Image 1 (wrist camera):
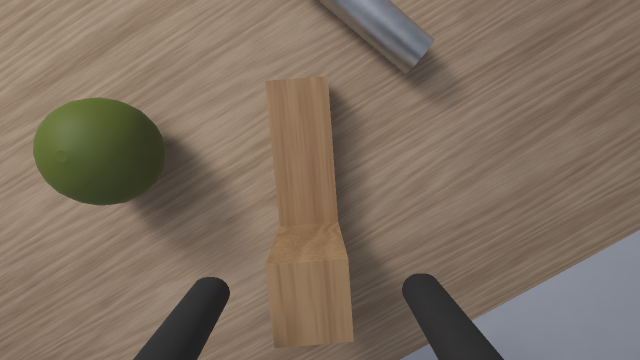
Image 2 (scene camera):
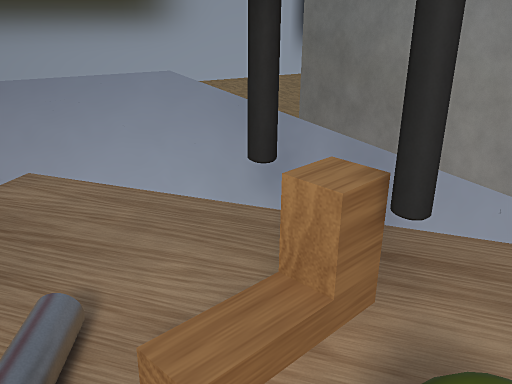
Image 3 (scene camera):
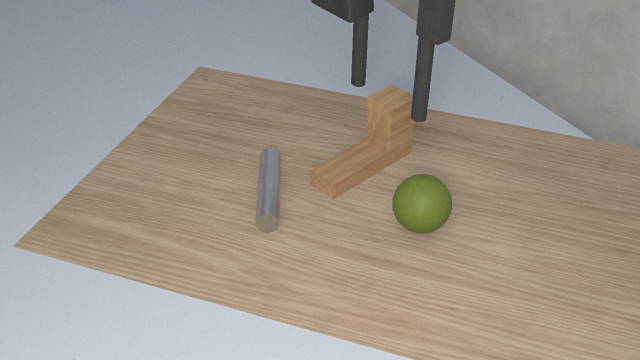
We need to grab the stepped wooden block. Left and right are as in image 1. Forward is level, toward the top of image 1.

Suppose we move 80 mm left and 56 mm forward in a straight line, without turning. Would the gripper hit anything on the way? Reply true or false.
true
